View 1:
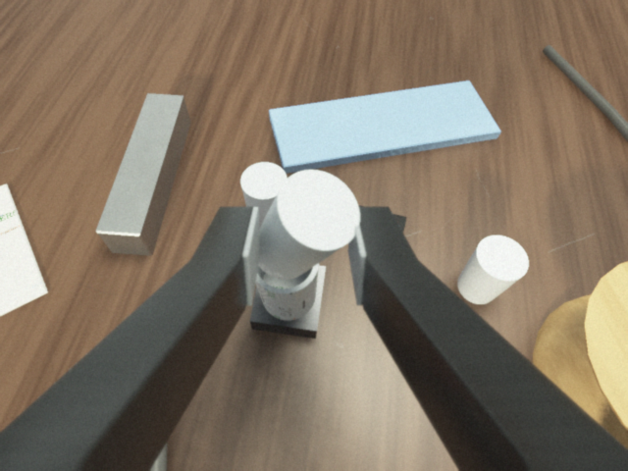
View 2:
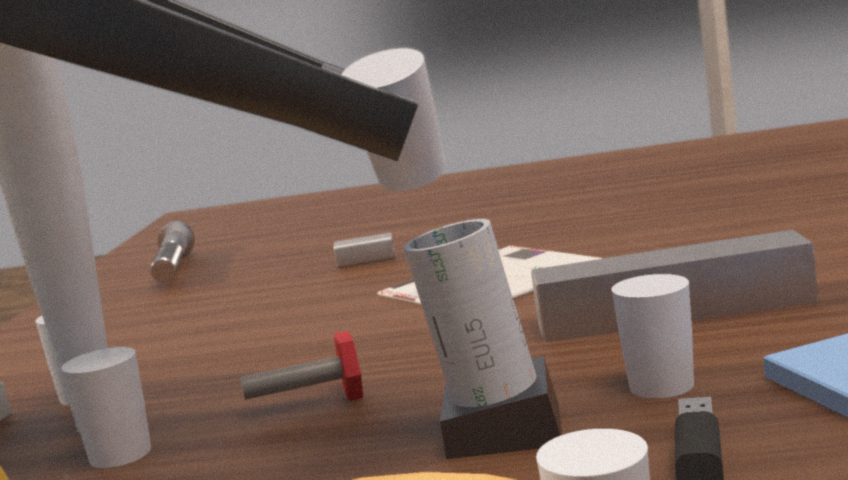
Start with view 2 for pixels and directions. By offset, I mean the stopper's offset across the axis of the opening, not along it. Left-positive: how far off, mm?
3.7 mm

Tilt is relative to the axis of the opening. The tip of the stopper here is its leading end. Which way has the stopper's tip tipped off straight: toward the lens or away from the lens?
Away from the lens, by 19.8°.
